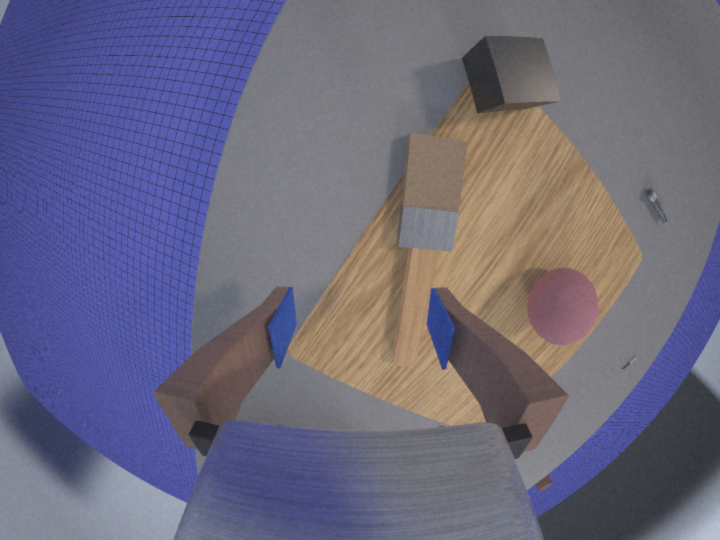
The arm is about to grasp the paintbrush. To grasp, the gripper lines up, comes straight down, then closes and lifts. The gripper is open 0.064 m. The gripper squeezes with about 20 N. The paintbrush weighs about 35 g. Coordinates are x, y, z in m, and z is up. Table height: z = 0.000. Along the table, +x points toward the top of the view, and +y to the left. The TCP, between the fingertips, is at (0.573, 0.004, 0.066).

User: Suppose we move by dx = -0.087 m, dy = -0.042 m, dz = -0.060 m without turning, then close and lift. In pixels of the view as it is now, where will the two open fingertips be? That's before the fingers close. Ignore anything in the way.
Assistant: (373, 363) and (450, 361)

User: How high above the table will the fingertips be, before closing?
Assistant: 0.006 m

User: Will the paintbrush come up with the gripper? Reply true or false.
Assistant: true
